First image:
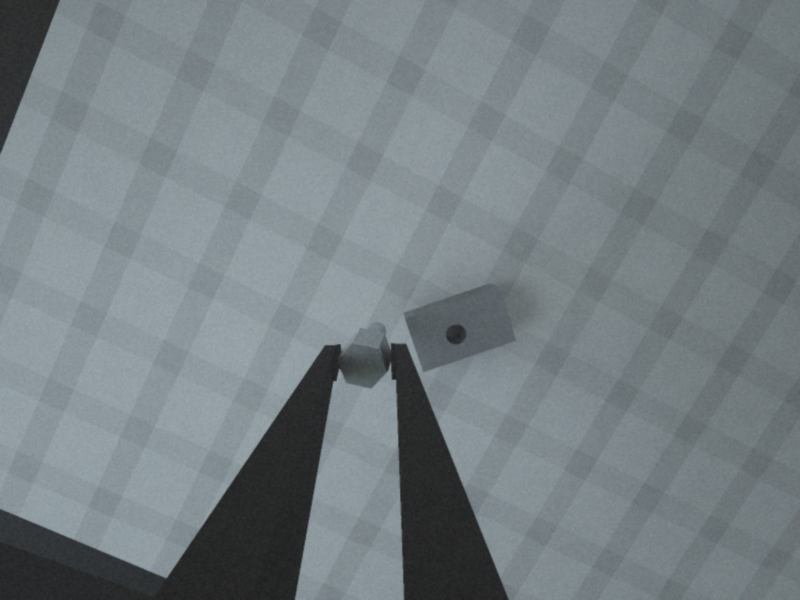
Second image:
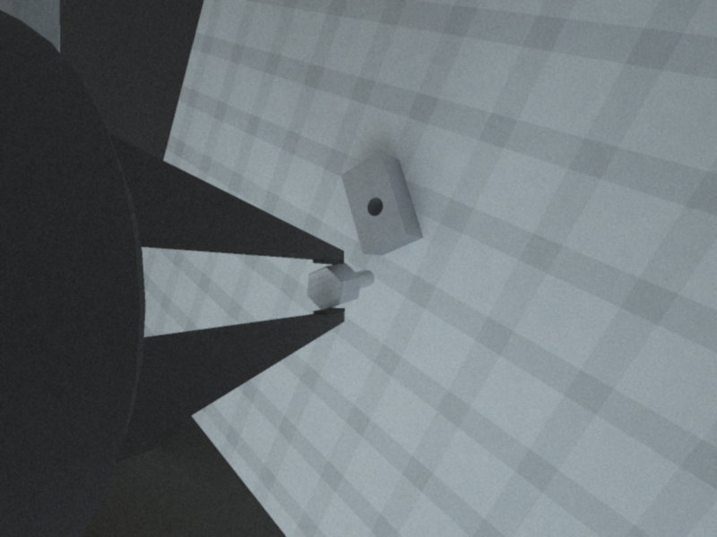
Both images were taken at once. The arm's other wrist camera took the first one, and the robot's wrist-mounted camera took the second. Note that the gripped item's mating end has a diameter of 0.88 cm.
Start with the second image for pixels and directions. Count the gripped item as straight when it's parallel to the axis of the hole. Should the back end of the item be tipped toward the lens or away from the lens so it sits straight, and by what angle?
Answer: Away from the lens, 9°

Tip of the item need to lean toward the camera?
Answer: Yes

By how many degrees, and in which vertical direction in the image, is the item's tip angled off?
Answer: 5° up

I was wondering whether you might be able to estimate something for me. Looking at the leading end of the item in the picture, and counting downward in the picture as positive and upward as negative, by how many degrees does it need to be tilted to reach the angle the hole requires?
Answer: +5°

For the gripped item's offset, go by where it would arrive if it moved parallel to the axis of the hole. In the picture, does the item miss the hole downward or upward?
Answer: It misses downward in the picture.

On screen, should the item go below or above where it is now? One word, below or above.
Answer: above
